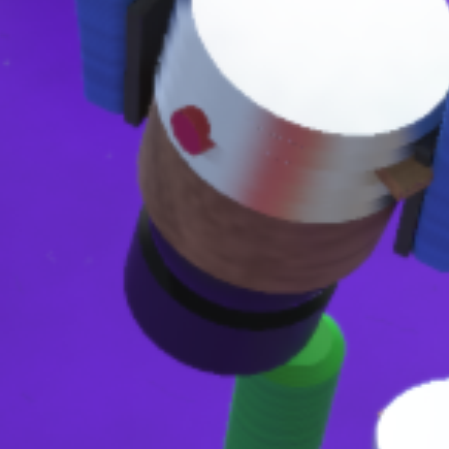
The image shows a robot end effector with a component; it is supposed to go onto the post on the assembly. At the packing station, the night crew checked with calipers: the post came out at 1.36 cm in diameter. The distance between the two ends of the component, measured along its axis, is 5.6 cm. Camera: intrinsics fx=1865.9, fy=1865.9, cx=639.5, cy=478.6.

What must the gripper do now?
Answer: Tilt the component's back end 6.8° left and 3.0° away from the camera, pivoting on its leading end. Shift the component 10.2 mm right and 0.9 mm toward the camera. Then slide it straight on.
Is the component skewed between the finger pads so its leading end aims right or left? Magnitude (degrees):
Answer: Left, 9.0°
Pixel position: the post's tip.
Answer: (296, 335)
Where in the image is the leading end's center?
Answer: (223, 290)
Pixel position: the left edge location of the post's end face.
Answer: (260, 328)
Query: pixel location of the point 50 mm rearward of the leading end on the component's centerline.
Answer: (315, 54)
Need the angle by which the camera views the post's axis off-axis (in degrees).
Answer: 34.7°
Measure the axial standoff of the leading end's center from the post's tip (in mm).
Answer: 5.6 mm
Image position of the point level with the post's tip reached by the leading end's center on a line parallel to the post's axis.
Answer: (220, 315)
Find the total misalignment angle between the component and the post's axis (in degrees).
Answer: 7.4°
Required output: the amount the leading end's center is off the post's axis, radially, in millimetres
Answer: 10.2 mm
